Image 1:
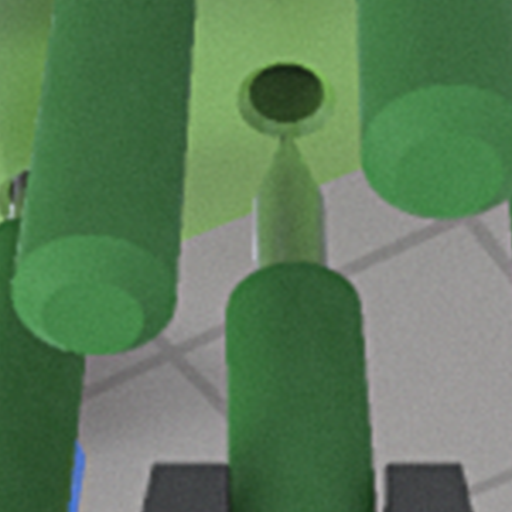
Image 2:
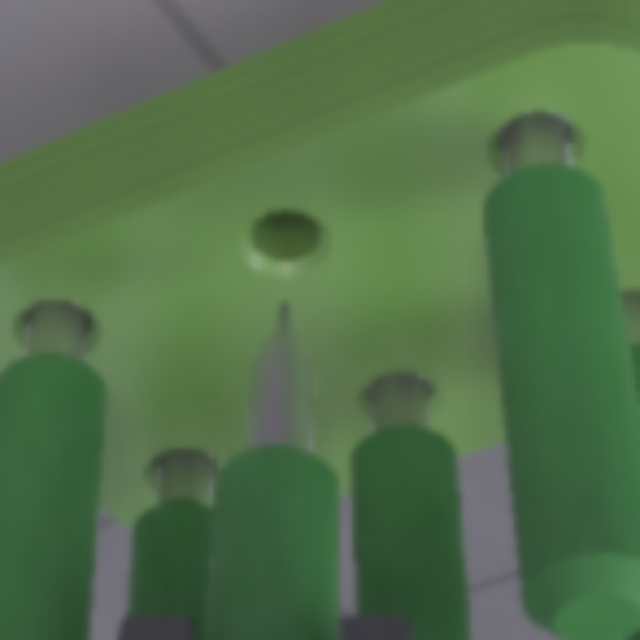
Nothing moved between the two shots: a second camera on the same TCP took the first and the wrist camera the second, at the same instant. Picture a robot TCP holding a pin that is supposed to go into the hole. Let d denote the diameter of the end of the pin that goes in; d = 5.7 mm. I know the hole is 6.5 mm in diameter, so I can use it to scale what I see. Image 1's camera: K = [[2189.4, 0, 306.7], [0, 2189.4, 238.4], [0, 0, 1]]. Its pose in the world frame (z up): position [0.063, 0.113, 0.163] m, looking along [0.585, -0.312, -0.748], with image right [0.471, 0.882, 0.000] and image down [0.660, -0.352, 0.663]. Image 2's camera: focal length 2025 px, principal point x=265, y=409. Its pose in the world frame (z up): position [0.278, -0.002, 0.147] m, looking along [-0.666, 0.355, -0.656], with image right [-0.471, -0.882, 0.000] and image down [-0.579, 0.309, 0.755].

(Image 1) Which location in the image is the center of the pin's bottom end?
x=286, y=137
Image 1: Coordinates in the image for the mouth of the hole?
x=286, y=100
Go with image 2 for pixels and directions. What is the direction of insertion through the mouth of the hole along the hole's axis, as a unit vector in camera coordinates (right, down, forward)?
[0.00, -0.75, 0.66]
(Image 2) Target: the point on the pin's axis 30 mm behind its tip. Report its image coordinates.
x=274, y=576
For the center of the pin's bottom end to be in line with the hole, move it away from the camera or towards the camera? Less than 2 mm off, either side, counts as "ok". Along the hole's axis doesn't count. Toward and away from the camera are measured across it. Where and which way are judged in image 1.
ok
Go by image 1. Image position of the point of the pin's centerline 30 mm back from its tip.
x=297, y=398
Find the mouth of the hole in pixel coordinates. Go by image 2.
x=285, y=243
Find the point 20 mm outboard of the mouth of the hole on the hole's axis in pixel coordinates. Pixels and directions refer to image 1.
x=284, y=257
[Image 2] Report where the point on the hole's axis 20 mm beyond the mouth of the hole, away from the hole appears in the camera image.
x=286, y=410
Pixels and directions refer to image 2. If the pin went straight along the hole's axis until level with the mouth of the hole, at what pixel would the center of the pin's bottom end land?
x=284, y=253
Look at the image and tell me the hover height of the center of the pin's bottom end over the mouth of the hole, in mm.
7 mm
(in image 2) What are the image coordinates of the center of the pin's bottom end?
x=284, y=304
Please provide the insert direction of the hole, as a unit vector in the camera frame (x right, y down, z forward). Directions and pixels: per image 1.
[0.00, -0.66, 0.75]
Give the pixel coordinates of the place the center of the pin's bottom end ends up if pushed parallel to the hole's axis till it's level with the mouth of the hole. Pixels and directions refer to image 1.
x=287, y=88
